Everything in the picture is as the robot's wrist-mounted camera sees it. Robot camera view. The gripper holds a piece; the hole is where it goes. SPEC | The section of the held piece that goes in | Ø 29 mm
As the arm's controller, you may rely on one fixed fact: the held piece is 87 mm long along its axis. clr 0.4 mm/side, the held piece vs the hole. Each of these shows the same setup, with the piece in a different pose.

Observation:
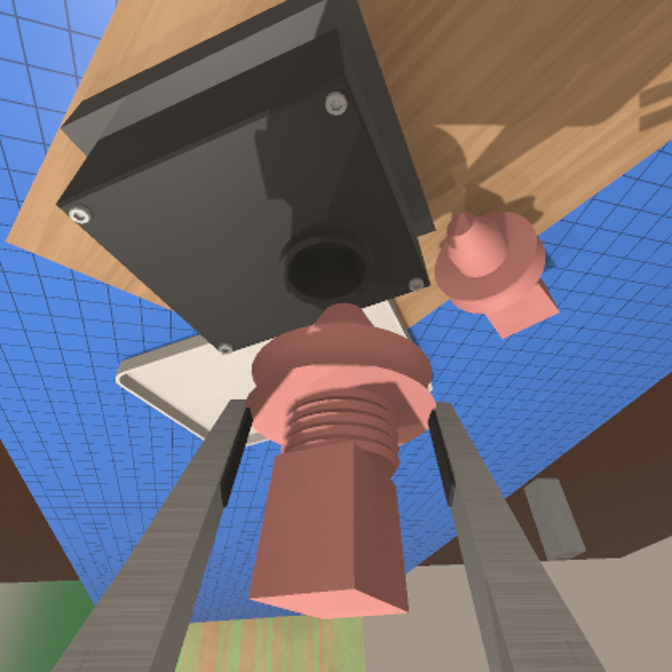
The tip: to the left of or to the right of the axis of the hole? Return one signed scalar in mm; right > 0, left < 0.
5

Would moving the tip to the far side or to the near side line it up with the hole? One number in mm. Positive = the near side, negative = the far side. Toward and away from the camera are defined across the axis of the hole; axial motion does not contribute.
4

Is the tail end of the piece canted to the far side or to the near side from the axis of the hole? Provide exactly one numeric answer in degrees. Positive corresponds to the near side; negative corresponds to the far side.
-2

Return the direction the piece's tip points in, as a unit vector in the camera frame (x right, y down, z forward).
[-0.02, -0.74, 0.67]

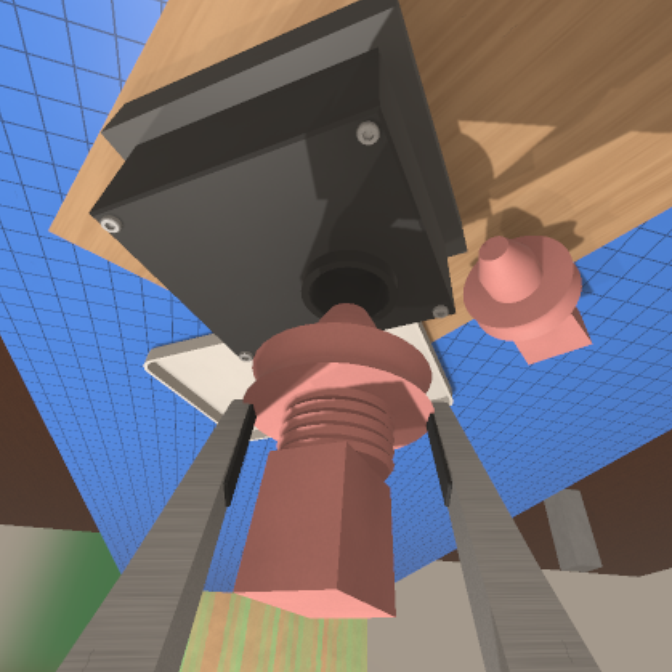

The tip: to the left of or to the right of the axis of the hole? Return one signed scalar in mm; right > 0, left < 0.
0

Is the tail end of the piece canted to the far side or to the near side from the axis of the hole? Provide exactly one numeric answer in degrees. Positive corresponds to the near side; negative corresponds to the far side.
0

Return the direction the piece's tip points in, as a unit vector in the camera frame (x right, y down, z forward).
[0.04, -0.74, 0.68]
